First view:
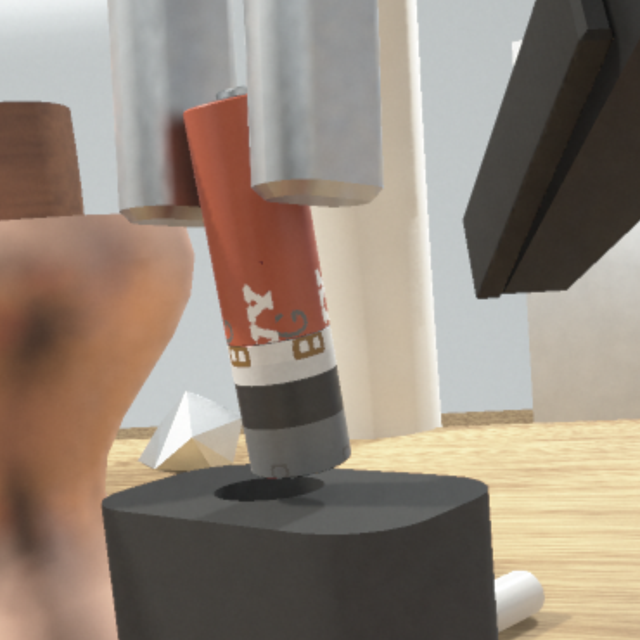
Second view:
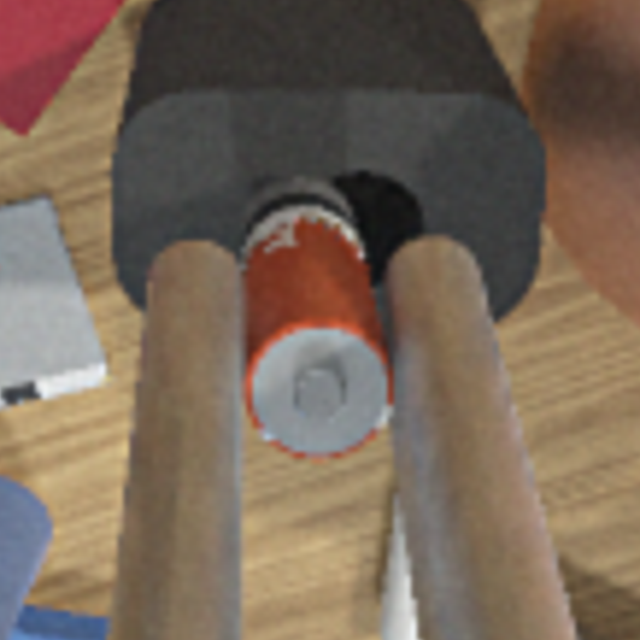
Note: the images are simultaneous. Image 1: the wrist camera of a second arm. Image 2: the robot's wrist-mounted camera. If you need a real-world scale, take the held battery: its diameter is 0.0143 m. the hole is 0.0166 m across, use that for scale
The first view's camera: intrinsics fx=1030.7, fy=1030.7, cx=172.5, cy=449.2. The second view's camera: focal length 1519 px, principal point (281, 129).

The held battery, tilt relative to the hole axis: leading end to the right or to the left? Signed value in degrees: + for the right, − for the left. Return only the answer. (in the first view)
5

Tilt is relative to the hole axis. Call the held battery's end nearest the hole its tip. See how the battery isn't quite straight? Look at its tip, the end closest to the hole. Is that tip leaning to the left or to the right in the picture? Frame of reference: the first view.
Right

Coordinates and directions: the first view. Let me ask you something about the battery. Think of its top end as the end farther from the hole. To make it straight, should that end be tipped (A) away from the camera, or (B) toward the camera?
A

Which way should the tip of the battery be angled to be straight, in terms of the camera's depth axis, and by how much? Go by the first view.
Toward the camera, 5°

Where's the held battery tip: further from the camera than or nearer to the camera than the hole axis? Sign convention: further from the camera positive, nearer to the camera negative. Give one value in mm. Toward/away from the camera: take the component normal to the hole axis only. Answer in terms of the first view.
-7.0

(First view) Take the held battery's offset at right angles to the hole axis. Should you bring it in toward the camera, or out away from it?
Out away from it

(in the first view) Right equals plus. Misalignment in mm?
5.0 mm

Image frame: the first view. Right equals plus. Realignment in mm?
-5.0 mm
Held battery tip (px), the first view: (301, 463)
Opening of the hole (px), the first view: (268, 488)
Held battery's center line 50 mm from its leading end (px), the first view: (235, 99)
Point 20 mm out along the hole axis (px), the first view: (255, 354)
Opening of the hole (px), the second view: (361, 230)
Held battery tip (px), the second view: (298, 230)
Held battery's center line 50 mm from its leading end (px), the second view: (320, 391)
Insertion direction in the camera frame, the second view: [-0.02, -0.35, 0.94]
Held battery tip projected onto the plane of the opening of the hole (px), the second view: (296, 216)
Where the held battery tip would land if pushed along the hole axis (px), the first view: (304, 494)

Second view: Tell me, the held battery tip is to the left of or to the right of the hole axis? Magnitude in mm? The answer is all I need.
Left, 8.0 mm
